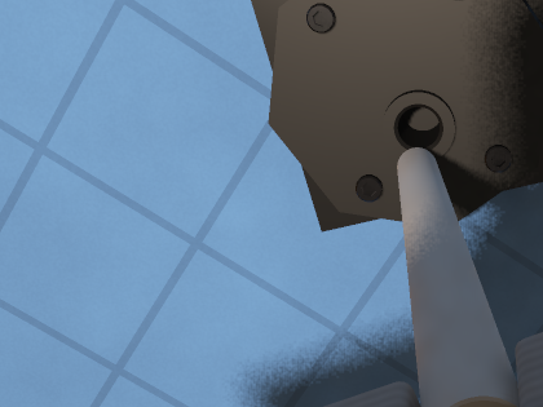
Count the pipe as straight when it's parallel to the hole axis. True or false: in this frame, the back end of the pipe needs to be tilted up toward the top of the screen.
False
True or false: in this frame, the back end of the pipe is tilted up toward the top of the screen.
True
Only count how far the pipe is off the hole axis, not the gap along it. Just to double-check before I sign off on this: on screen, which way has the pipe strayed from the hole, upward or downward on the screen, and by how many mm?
Downward, 6 mm
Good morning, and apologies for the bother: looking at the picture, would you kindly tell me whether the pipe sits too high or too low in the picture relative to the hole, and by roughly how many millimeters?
Too low, by 6 mm
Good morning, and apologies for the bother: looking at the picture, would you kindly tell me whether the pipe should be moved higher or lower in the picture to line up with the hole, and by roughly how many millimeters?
Higher, by 6 mm
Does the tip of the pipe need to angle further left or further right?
Further right
